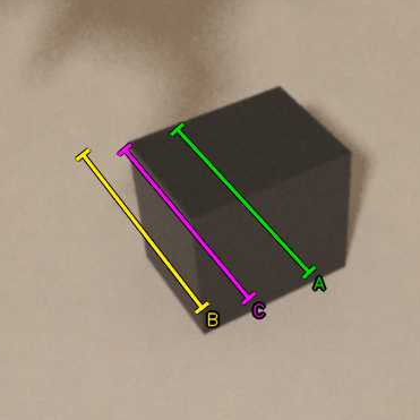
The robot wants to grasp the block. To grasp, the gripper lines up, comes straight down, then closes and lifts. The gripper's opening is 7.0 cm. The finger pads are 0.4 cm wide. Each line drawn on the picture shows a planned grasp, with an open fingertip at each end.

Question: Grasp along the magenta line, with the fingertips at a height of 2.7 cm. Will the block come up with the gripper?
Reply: Yes
